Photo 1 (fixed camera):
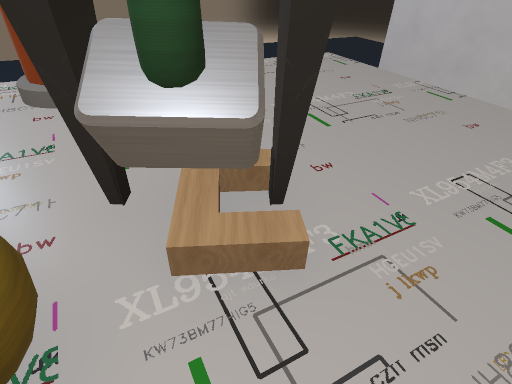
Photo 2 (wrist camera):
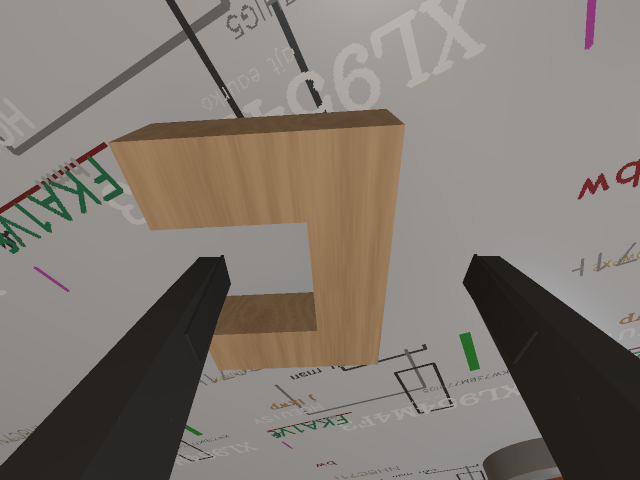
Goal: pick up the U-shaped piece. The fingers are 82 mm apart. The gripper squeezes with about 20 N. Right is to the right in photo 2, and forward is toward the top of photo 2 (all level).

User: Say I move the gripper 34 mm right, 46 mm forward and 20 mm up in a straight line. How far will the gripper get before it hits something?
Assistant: About 22 mm
